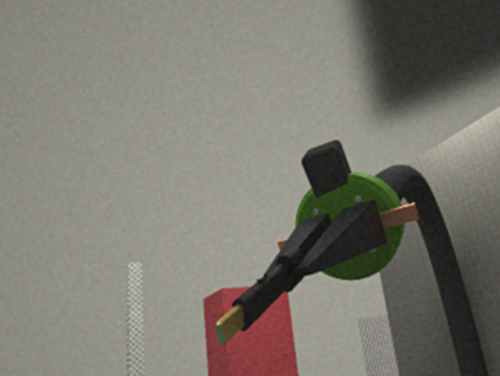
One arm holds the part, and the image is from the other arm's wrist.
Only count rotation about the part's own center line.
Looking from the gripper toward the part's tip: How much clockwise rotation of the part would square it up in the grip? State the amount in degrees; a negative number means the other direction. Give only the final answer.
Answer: 17

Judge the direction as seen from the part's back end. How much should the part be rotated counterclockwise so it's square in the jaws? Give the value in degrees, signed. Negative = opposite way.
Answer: -17

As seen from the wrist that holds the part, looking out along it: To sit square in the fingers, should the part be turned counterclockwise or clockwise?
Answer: clockwise
